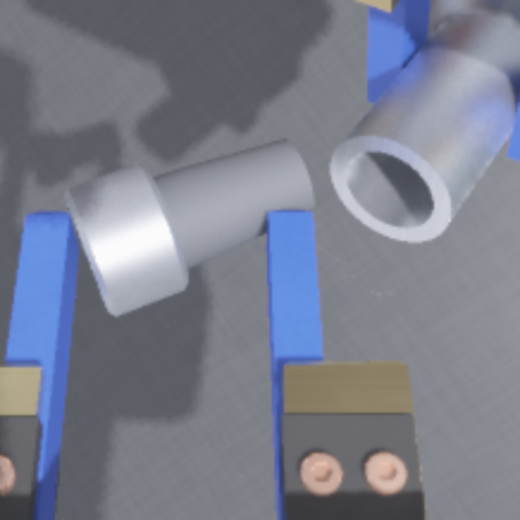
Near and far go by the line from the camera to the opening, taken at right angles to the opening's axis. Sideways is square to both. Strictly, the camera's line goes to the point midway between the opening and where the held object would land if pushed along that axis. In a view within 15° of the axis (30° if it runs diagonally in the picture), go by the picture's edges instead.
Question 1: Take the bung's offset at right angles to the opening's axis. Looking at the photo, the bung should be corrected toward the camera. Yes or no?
Yes
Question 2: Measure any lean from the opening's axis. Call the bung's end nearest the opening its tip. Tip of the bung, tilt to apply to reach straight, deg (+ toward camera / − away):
-18°
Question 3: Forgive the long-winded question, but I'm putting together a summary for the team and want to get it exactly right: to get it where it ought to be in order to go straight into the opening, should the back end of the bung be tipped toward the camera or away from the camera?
Toward
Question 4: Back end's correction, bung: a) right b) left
a
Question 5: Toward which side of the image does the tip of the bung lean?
Right
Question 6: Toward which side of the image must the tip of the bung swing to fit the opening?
Left
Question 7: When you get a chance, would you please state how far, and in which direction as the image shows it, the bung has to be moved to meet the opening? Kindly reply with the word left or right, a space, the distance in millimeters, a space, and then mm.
right 13 mm
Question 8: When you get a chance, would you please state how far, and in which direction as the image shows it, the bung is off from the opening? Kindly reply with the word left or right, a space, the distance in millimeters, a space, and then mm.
left 13 mm
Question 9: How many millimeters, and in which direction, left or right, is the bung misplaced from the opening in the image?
13 mm, left
